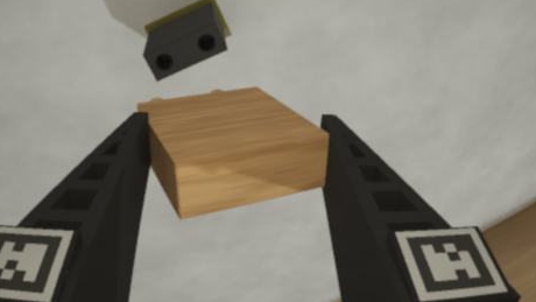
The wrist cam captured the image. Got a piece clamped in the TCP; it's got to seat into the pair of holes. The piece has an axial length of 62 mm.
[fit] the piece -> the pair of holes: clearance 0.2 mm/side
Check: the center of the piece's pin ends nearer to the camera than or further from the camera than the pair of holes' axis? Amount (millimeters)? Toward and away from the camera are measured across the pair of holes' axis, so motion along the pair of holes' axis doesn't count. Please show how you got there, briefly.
Tip at x=186, y=102, pair of holes at x=185, y=52
Gap along the axis ≈ 59.0 mm
Pushed straight in, it lands at x=187, y=48
Its miss has a component of 4.7 px nearer to the camera
Scale that way ≈ 2.03 px/mm
Offset = 4.7 / 2.03 = 2.3 mm
Answer: nearer, 2.3 mm
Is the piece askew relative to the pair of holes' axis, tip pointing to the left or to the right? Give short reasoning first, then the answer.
Tip at x=186, y=102
50 mm back along its center line: x=239, y=157
If it were straight, that would be at x=187, y=184
The difference has a component of 52.6 px to the right
At about 3.76 px/mm, that's 52.6 / 3.76 = 14.0 mm
Its tail end leans asin(14.0 / 50) = 16° that way, so its tip points to the left
Answer: left
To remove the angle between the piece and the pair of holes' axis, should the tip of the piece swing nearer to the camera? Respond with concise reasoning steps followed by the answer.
Tip at x=186, y=102
50 mm back along its center line: x=239, y=157
If it were straight, that would be at x=187, y=184
The difference has a component of 21.4 px nearer to the camera
At about 3.16 px/mm, that's 21.4 / 3.16 = 6.8 mm
Its tail end leans asin(6.8 / 50) = 8° that way, so its tip points further from the camera
Answer: yes
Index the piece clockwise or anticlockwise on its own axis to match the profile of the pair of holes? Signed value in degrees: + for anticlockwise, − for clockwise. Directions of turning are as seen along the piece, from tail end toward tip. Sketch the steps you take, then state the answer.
Across its tip, its midline runs from x=146, y=108 to x=225, y=97
Matched to the pair of holes, that would run from x=151, y=124 to x=221, y=81
So it's rolled about 24° clockwise
Answer: 24
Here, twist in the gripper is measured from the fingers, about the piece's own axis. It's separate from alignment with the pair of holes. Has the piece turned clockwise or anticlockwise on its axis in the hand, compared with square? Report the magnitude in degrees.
anticlockwise, 2°
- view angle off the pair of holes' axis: 20°
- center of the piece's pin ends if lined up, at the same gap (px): x=183, y=108
